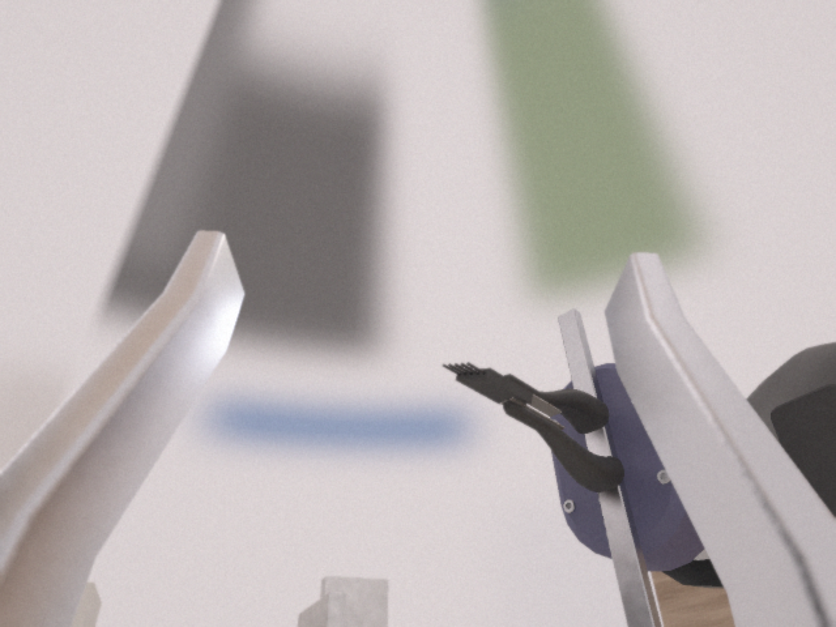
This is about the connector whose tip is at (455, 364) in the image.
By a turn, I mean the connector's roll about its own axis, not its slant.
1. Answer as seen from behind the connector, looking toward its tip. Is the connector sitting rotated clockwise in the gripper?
no

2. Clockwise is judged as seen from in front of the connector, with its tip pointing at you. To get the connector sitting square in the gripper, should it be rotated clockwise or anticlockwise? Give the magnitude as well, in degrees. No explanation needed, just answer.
22.4° anticlockwise
